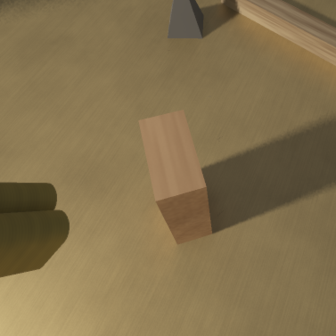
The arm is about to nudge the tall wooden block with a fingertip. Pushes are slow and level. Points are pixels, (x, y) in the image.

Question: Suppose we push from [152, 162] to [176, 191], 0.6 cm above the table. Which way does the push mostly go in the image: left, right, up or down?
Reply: down

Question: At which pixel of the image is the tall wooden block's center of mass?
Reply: [180, 184]

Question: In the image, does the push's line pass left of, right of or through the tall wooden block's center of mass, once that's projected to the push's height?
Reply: Through it

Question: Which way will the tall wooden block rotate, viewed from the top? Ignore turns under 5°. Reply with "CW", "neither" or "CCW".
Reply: neither
